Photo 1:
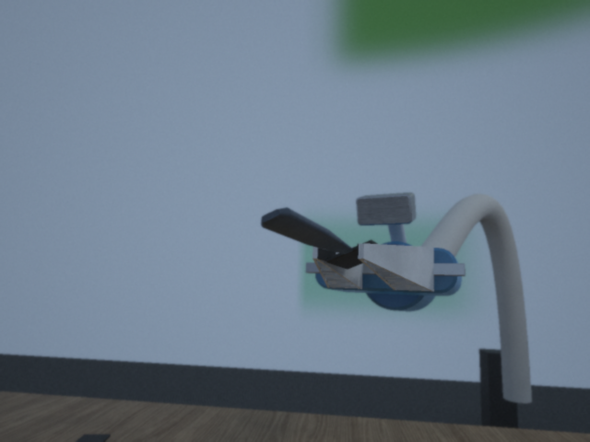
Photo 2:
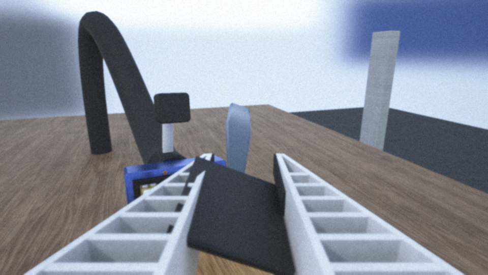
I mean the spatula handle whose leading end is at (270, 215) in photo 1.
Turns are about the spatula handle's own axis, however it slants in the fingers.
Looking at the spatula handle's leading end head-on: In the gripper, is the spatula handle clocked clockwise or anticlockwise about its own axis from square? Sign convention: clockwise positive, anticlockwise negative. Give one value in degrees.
-22
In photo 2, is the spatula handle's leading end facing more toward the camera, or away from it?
away
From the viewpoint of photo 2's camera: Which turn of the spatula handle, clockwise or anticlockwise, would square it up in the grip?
anticlockwise
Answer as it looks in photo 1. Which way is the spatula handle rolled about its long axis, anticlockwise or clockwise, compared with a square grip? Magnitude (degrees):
anticlockwise, 22 deg
